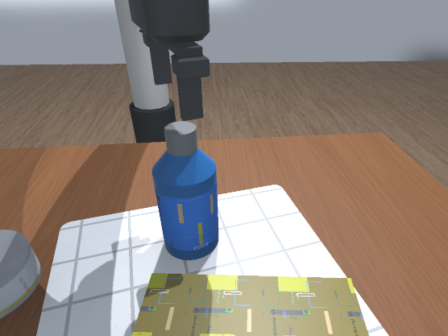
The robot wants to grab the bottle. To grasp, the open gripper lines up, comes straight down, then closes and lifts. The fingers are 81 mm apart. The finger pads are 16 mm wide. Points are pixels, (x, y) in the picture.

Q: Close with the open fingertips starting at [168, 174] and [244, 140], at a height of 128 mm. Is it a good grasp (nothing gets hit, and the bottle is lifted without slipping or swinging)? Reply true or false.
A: false
